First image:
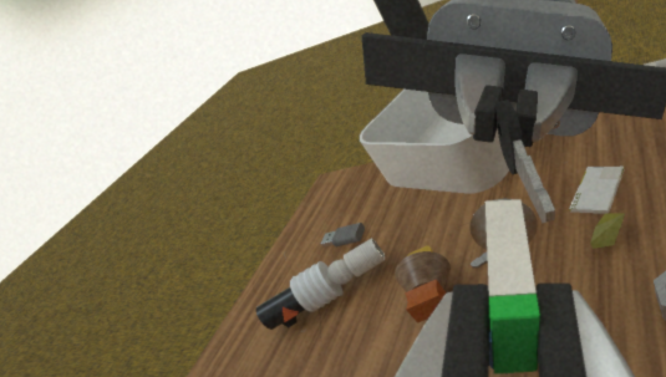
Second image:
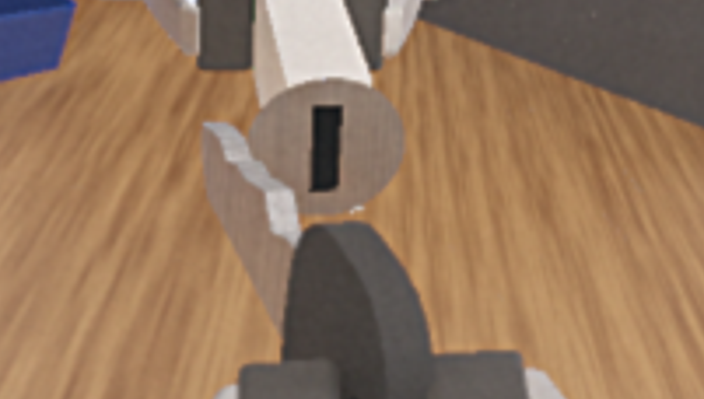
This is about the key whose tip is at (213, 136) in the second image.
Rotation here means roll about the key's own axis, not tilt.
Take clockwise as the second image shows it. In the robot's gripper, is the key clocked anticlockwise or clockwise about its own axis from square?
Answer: Clockwise

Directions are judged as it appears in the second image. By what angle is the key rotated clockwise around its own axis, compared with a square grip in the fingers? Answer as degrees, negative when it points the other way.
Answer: +11

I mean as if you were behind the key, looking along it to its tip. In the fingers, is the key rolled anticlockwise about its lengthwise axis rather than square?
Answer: No

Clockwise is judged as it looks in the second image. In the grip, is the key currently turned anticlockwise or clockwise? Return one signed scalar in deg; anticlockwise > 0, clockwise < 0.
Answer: -11

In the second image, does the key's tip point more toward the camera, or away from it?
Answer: Away
